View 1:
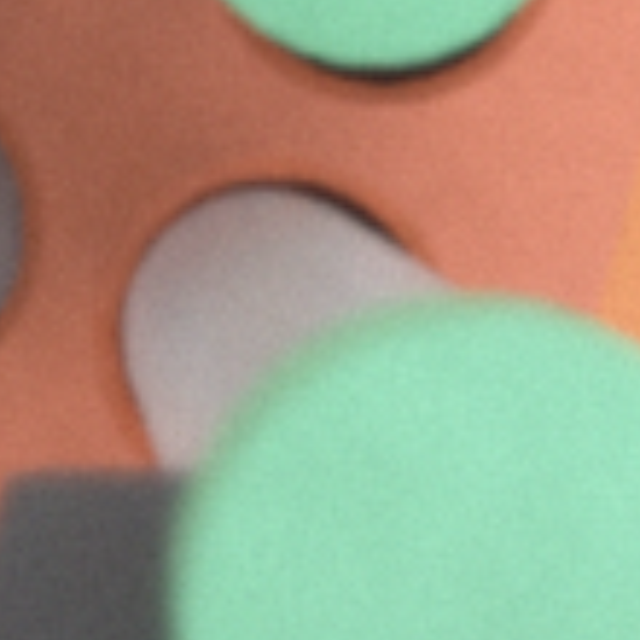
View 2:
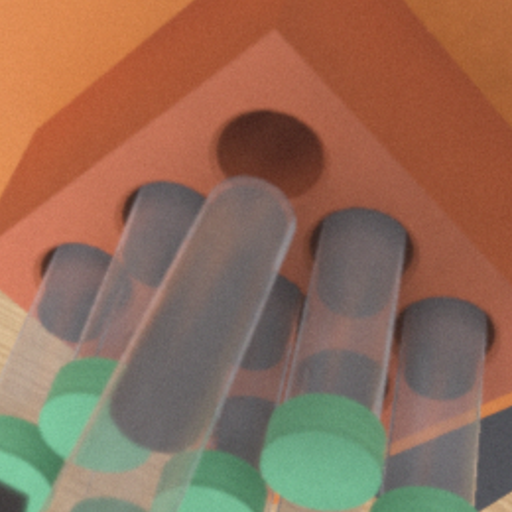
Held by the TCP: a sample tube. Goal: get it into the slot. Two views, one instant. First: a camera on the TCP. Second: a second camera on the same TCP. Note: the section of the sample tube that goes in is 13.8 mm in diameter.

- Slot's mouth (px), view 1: (272, 337)
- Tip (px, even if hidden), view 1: (262, 330)
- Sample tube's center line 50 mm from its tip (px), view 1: (367, 462)
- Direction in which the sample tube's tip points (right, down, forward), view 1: [-0.11, -0.16, 0.98]
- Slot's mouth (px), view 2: (268, 161)
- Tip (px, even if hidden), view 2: (251, 213)
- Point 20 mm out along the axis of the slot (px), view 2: (245, 243)
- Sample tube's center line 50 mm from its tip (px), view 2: (145, 438)
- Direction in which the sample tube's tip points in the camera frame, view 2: [0.30, -0.63, 0.72]
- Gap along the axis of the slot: 12 mm
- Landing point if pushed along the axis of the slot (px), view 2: (265, 165)
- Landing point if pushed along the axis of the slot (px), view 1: (272, 318)
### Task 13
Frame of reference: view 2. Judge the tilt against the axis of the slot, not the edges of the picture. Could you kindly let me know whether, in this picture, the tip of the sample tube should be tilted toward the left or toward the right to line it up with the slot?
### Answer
The tip should be tilted toward the left.
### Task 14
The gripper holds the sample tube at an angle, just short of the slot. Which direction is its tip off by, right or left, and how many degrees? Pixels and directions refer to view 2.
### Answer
Right, 5 degrees
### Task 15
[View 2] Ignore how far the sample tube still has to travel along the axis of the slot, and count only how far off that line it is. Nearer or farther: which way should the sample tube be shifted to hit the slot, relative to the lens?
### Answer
Nearer
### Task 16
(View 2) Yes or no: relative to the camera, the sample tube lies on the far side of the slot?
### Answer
Yes
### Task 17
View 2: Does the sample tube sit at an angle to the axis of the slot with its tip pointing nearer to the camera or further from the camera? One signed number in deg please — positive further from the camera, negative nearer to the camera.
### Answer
4
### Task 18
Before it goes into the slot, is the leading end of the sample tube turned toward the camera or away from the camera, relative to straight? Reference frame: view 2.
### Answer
away
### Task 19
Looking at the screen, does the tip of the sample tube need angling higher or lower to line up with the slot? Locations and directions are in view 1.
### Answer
Lower
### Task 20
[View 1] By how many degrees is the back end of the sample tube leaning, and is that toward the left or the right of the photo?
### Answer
7°, toward the right.
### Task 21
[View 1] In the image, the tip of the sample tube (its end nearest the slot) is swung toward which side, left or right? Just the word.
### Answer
left
